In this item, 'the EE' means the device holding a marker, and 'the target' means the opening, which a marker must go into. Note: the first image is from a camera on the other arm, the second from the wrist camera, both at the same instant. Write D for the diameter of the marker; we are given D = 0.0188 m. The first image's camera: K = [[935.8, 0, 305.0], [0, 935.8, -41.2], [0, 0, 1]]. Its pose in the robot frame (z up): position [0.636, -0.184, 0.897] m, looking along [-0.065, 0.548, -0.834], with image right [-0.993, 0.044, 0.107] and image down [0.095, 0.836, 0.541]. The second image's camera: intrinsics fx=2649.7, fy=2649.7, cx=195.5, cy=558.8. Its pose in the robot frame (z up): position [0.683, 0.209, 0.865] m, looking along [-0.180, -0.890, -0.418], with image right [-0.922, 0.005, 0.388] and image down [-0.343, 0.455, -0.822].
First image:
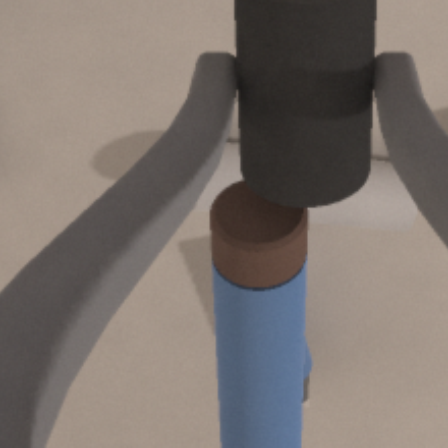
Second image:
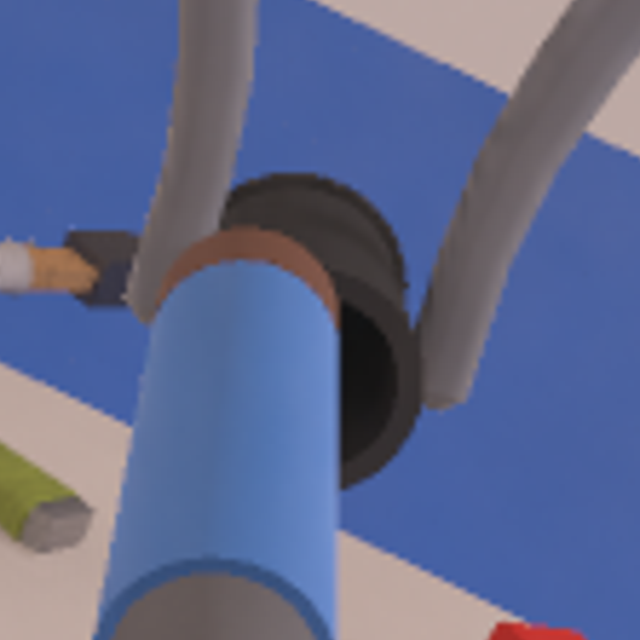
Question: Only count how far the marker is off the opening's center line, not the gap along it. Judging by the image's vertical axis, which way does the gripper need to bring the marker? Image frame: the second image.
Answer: Down

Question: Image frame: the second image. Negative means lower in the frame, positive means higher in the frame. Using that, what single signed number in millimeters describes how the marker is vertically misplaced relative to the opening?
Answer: +9.2 mm

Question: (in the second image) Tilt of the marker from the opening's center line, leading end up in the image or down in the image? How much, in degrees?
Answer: Up, 5°

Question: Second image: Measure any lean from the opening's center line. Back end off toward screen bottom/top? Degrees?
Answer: Toward screen bottom, 5°

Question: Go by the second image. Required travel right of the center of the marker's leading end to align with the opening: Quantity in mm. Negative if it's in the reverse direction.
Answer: 6.4

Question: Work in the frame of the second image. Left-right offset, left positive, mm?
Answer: 6.4 mm

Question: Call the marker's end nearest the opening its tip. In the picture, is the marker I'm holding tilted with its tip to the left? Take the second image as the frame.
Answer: No

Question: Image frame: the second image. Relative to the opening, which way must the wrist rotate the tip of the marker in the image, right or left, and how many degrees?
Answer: Left, 3 degrees
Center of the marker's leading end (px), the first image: x=259, y=209
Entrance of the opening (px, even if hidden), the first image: x=305, y=163
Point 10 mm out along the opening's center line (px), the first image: x=305, y=204
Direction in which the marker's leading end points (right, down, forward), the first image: [0.02, -0.85, -0.52]
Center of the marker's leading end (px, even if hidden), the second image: x=246, y=312
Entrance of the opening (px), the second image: x=305, y=384
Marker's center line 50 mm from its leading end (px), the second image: x=229, y=502
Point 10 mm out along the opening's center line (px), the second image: x=309, y=409
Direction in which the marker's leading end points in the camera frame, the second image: [0.05, -0.41, 0.91]
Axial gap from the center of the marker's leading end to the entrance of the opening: 5.3 mm
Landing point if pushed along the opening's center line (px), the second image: x=246, y=300
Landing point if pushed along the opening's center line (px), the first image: x=258, y=187
